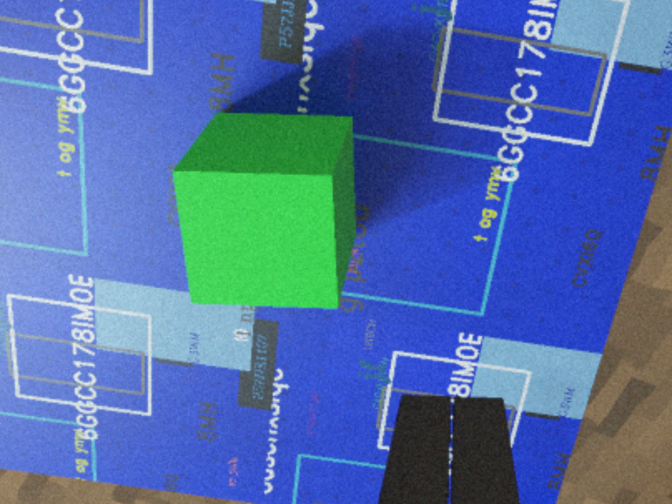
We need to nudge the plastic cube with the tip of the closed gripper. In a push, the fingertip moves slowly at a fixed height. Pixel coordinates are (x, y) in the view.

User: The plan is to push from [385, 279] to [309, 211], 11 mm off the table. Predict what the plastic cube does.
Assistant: It slides along with almost no turn.
